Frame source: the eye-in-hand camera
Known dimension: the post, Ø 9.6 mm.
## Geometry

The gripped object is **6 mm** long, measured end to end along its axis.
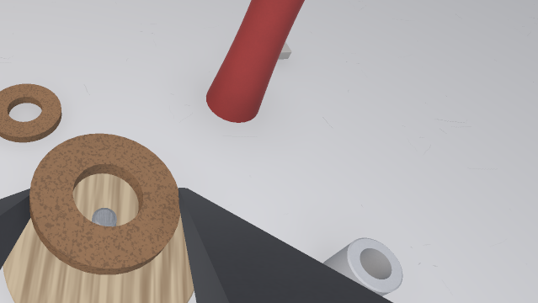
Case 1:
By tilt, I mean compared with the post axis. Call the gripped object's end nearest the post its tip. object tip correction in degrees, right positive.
8

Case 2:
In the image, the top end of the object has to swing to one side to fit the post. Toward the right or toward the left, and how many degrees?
Toward the left, 8°

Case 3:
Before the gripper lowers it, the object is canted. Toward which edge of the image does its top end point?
Right

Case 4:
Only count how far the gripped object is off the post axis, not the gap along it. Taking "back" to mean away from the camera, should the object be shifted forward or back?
back

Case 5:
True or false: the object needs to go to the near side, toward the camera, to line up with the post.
False

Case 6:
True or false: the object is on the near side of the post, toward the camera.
True
